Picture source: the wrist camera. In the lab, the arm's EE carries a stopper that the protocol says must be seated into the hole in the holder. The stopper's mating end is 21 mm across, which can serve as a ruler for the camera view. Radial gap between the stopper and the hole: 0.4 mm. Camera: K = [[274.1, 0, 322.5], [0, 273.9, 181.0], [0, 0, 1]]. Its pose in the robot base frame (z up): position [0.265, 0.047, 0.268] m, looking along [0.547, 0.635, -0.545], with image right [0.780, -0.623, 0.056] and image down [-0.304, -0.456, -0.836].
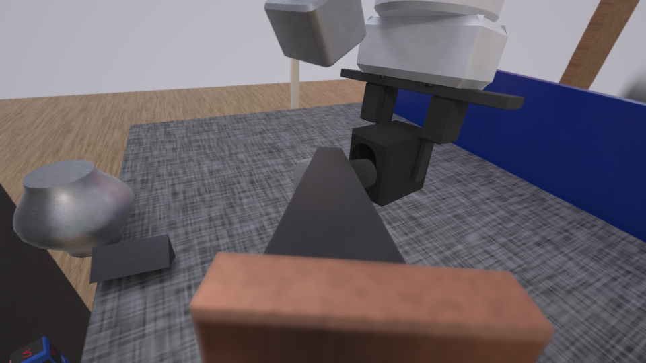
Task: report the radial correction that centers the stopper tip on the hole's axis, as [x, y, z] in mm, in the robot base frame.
[0.3, 6.6, 5.1]

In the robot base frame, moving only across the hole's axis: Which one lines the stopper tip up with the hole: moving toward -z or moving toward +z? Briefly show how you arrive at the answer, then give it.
Move toward the bottom of the picture ≈ -8.1 mm, along [-0.05, -0.62, -0.78]
Move further from the camera ≈ 2.0 mm, along [-0.04, 0.78, -0.62]
z: -8.1 × -0.78 + 2.0 × -0.62 = 5.1 mm
So: +z

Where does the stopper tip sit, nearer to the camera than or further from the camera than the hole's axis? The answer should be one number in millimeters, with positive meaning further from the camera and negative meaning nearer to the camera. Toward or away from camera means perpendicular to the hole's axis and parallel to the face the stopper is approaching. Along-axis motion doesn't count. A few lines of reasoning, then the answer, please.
Leading end at (367, 172), hole at (363, 160)
Gap along the axis ≈ 1.9 mm
Pushed straight in, it lands at (369, 171)
Its miss has a component of 2.3 px nearer to the camera
Scale that way ≈ 1.14 px/mm
Offset = 2.3 / 1.14 = 2.0 mm
So: -2.0

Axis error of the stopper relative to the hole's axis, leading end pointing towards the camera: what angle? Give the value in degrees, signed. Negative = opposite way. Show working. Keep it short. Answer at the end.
Leading end at (367, 172)
10 mm back along its center line: (354, 175)
If it were straight, that would be at (355, 176)
The difference has a component of 1.1 px further from the camera
At about 1.12 px/mm, that's 1.1 / 1.12 = 1.0 mm
Its tail end leans asin(1.0 / 10) = 6° that way, so its leading end points nearer to the camera
So: 6

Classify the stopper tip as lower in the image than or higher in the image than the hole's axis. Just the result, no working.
Lower

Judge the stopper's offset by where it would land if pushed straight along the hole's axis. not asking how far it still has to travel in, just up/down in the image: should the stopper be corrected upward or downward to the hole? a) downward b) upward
b

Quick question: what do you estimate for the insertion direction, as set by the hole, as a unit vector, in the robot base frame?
[1.00, 0.00, -0.06]

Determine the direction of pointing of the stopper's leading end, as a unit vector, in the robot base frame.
[0.99, -0.13, -0.06]

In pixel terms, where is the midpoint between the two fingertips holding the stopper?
(327, 179)

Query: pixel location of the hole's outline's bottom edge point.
(368, 176)

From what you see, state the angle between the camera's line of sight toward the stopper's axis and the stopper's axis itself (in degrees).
51°

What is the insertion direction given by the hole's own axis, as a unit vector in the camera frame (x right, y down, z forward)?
[0.78, -0.25, 0.58]

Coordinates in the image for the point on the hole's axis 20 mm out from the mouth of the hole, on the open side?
(339, 167)

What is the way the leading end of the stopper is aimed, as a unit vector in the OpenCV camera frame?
[0.85, -0.19, 0.49]
